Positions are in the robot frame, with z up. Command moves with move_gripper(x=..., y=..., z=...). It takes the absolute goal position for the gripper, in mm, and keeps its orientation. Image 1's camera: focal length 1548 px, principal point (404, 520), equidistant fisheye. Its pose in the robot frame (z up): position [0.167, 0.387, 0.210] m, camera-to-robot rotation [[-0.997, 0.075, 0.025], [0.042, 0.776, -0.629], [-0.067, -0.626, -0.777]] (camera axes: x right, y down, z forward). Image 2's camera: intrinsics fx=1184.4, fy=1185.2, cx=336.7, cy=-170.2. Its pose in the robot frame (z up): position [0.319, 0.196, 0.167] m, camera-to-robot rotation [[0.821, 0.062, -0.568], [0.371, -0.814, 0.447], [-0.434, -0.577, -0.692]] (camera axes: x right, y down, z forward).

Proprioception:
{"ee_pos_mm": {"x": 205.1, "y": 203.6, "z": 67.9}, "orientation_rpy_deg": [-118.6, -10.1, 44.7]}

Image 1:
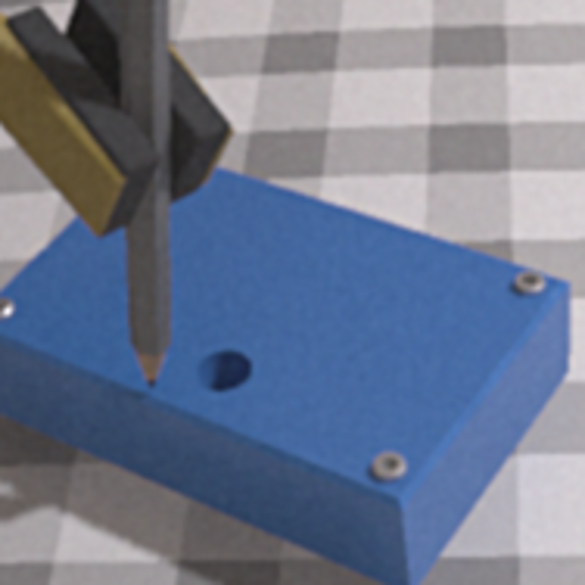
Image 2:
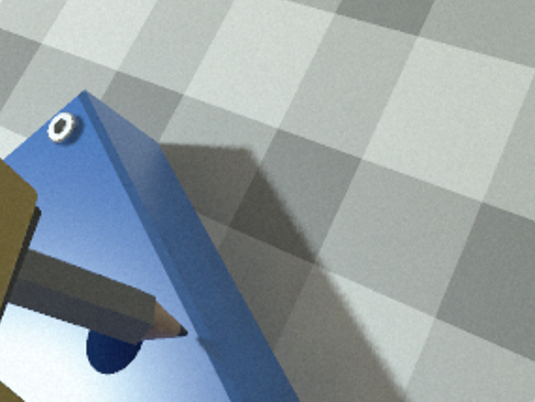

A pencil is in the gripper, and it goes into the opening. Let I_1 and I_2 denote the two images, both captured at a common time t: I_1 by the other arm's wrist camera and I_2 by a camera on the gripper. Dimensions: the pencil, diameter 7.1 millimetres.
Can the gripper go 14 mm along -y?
move_gripper(x=205.1, y=189.6, z=67.9)
